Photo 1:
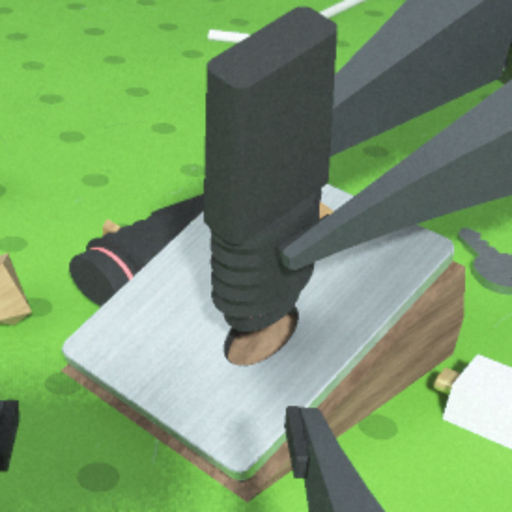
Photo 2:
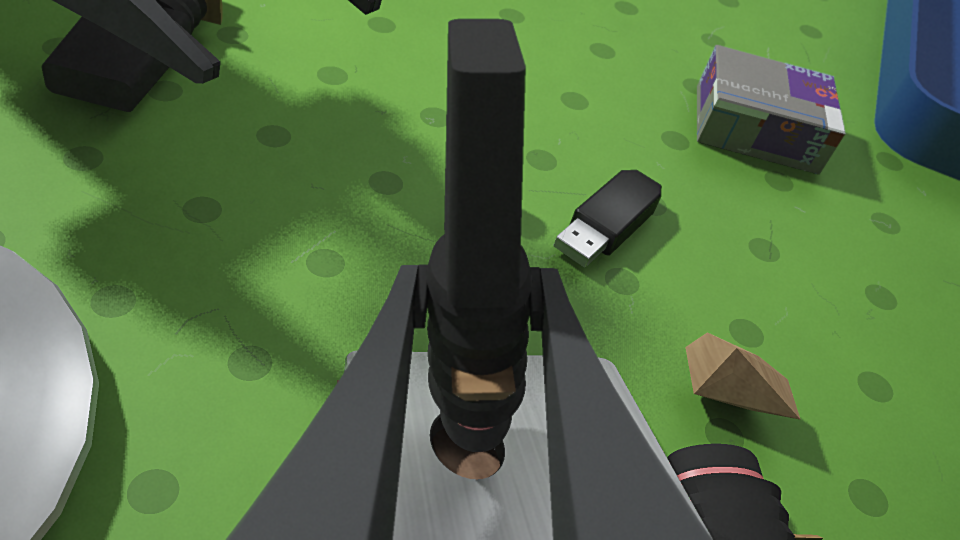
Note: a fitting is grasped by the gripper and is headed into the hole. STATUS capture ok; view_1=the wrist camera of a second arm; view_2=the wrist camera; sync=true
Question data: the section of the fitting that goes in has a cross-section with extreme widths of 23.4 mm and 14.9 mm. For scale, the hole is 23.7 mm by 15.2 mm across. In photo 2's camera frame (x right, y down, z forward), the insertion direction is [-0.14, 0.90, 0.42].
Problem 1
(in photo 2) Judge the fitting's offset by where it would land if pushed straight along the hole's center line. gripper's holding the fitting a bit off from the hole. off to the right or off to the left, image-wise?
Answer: to the right

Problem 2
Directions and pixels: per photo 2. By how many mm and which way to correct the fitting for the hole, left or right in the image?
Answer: 0.9 mm left

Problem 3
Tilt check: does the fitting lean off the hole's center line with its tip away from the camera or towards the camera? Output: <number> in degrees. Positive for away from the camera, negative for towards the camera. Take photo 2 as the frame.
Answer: 8

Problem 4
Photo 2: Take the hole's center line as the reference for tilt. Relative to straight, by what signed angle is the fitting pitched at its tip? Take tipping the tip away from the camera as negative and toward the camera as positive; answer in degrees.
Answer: -8°

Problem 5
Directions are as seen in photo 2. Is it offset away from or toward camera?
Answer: Toward

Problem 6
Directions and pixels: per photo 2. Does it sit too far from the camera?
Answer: No.

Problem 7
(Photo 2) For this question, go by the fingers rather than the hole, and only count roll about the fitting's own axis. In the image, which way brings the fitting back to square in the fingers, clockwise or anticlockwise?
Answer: clockwise

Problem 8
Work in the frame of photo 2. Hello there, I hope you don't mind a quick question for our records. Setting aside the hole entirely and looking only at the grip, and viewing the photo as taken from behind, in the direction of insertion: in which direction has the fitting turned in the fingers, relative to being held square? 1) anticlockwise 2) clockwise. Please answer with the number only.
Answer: 1

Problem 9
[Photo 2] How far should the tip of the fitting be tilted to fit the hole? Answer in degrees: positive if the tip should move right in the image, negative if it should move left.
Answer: -6°

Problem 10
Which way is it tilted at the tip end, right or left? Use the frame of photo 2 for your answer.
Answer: right

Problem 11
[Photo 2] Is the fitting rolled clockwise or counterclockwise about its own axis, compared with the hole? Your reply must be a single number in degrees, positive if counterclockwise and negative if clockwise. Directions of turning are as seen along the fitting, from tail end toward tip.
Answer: -6

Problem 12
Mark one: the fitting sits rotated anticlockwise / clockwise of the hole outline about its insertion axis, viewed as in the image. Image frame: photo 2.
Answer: clockwise
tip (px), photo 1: (262, 303)
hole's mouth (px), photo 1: (261, 331)
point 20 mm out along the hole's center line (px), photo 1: (249, 282)
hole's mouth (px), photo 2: (467, 441)
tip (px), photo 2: (475, 414)
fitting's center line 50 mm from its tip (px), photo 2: (480, 199)
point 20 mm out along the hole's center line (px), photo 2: (480, 362)
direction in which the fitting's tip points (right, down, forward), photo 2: [-0.02, 0.85, 0.53]
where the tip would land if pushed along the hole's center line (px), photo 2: (470, 449)
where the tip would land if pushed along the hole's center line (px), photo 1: (267, 324)
